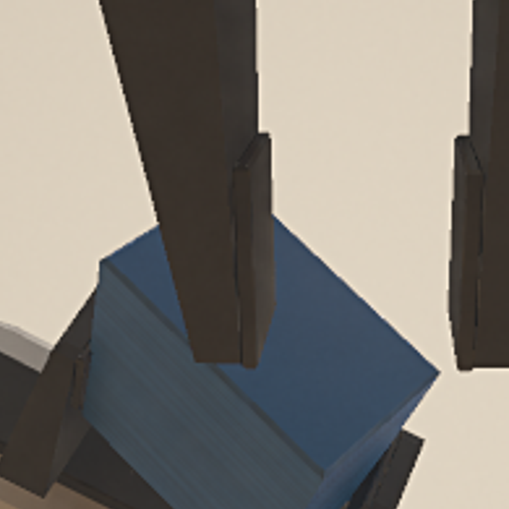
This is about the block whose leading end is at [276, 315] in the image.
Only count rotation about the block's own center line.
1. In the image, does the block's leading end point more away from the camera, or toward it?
toward
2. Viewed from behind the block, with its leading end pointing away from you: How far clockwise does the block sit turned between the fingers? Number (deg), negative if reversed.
-20
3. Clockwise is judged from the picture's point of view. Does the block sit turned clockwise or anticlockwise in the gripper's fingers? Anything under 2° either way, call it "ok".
clockwise
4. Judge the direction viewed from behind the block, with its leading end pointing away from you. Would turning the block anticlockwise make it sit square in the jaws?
no
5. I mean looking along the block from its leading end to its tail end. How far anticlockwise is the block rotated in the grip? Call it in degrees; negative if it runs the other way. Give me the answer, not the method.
-20
